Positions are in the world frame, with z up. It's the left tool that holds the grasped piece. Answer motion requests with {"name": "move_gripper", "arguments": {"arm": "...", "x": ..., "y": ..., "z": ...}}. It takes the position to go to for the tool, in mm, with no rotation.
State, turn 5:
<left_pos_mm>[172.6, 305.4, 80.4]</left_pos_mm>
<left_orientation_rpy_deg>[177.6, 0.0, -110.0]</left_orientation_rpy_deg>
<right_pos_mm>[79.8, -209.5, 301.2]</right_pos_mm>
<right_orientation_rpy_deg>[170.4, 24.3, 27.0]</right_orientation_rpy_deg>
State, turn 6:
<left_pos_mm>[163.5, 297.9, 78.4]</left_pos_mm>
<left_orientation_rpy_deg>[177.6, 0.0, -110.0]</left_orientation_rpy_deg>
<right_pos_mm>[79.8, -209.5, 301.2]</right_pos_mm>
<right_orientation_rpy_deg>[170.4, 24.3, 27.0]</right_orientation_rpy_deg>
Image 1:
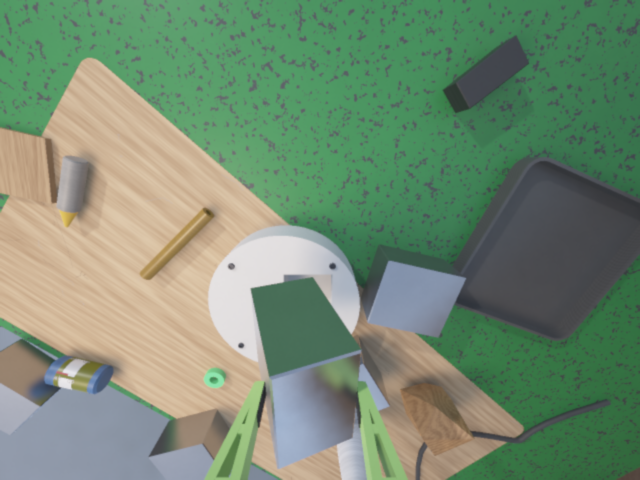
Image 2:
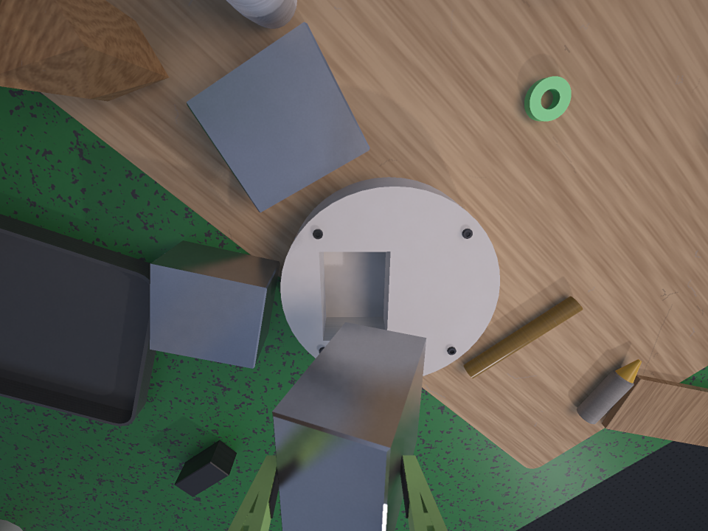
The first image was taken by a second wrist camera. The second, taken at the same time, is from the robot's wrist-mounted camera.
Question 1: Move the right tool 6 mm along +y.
{"name": "move_gripper", "arguments": {"arm": "right", "x": 79.8, "y": -203.5, "z": 301.2}}

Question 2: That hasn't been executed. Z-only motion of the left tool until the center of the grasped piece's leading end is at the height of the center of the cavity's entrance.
{"name": "move_gripper", "arguments": {"arm": "left", "x": 163.5, "y": 297.9, "z": 33.4}}
